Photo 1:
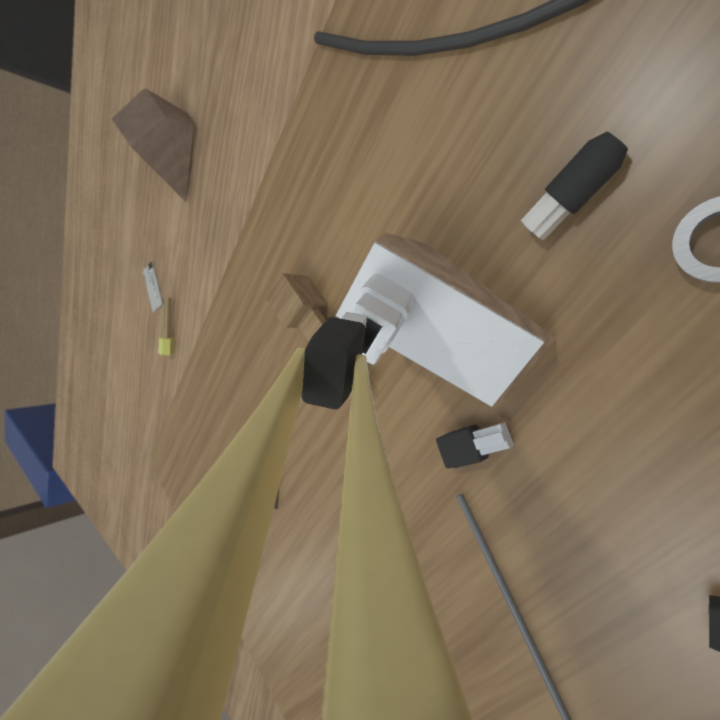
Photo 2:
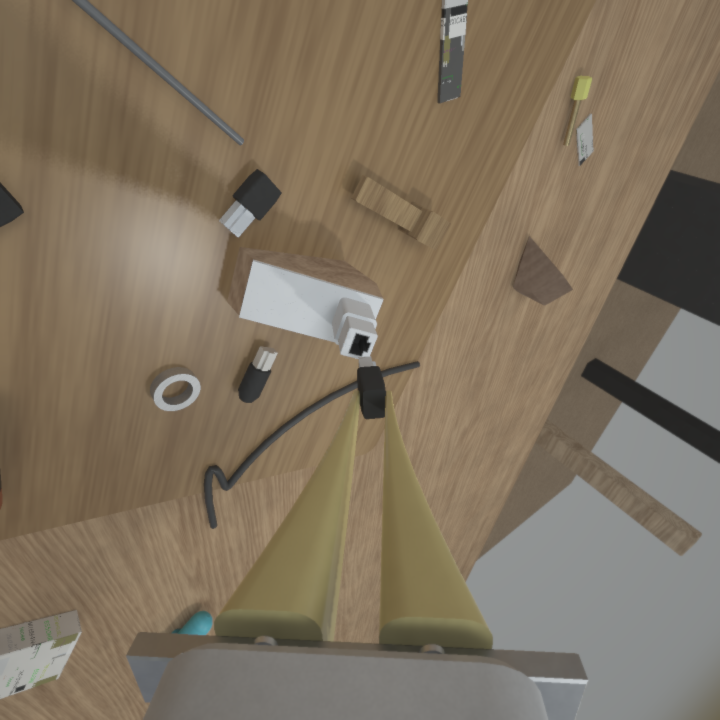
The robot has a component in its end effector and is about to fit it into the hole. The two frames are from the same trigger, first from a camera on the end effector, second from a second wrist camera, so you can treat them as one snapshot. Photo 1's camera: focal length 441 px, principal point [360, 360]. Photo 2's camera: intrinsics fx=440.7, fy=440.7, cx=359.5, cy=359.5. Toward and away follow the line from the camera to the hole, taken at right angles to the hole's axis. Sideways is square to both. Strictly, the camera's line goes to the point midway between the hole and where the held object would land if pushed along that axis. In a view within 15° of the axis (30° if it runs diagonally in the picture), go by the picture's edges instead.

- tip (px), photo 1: [354, 330]
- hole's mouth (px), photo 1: [364, 335]
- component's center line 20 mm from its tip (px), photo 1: [339, 354]
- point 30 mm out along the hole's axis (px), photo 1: [344, 370]
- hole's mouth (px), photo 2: [358, 345]
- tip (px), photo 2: [364, 366]
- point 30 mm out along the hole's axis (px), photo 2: [366, 373]
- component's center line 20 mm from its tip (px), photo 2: [369, 386]
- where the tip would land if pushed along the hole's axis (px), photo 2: [361, 354]
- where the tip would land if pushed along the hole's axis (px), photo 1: [362, 318]
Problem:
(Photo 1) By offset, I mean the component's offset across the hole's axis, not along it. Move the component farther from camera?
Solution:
Yes
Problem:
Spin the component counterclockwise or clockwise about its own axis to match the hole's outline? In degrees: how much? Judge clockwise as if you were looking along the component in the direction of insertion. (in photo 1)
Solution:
21° clockwise
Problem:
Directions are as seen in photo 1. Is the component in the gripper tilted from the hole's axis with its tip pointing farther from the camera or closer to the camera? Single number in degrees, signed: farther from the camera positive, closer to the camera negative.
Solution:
0
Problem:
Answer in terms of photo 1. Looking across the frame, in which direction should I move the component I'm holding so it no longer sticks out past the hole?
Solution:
To the right.
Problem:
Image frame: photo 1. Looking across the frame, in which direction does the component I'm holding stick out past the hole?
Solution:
To the left.
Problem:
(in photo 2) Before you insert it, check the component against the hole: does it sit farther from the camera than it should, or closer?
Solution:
Farther
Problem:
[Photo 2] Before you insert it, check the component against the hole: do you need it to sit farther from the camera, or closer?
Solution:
Closer
